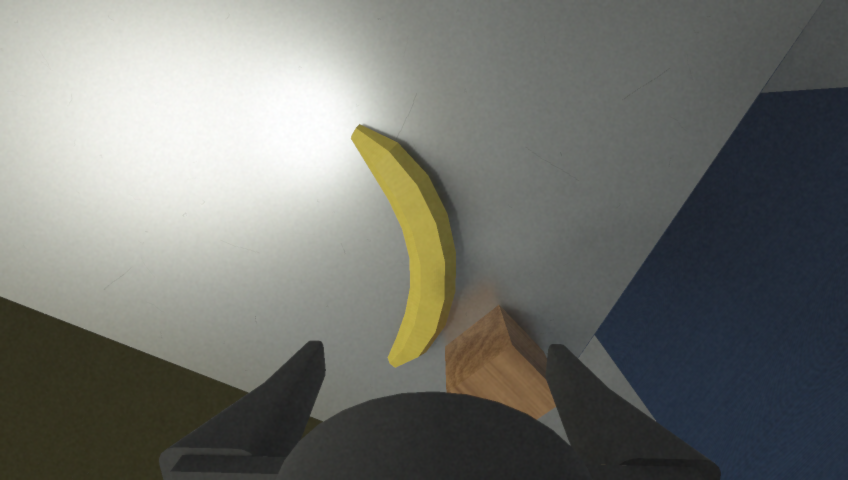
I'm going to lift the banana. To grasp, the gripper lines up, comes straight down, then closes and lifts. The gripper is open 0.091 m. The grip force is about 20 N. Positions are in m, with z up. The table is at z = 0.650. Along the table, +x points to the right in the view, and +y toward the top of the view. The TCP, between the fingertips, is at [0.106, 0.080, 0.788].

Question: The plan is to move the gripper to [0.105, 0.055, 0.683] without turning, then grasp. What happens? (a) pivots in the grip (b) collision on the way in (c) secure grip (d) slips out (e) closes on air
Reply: e

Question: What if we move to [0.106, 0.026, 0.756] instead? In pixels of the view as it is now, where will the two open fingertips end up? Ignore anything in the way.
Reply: [349, 410] and [520, 413]

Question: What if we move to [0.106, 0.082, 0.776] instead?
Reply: [332, 338] and [539, 341]

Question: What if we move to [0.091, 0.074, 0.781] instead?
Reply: [296, 359] and [506, 363]

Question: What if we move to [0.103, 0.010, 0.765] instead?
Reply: [341, 447] and [516, 451]
